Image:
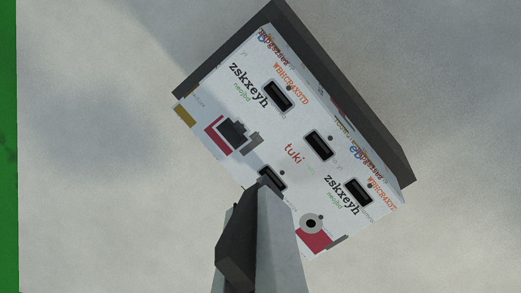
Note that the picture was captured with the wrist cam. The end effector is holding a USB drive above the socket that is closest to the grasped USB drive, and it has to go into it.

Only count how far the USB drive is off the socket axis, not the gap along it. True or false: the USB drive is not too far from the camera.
True
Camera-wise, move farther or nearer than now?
Farther
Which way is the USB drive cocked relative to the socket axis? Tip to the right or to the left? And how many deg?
2 deg right
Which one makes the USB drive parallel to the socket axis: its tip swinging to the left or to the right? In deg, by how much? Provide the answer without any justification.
2 deg left
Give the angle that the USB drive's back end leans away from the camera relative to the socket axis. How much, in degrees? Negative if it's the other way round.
3
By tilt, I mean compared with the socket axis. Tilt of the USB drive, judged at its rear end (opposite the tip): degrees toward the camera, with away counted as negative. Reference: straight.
-3°
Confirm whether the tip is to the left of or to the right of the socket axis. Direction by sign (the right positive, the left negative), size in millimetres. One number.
0.4
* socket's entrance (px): (272, 179)
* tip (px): (270, 187)
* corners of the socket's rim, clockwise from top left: (257, 171), (267, 165), (286, 187), (277, 194)
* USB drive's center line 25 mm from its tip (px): (257, 221)
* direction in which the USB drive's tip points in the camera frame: [0.22, -0.37, 0.90]
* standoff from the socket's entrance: 8.6 mm
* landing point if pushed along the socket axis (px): (273, 178)
